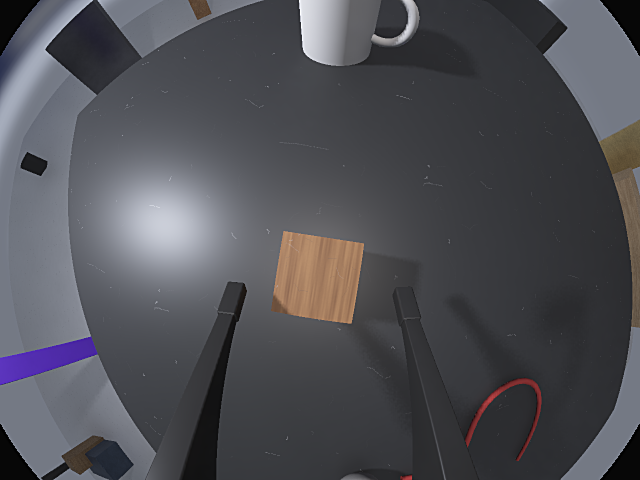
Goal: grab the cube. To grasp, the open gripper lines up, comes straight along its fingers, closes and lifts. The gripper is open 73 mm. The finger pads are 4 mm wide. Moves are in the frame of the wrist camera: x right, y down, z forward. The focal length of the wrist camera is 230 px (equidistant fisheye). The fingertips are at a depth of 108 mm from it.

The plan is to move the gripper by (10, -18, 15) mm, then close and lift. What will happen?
It's held firmly, and lifts cleanly.
